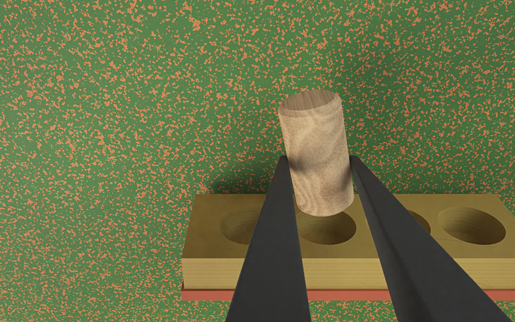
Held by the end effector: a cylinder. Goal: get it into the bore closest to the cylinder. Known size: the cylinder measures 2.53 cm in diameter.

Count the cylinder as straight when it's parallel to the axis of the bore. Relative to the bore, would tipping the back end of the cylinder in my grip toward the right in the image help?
Yes
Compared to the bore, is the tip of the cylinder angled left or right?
Right.
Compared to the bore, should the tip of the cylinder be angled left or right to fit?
Left.
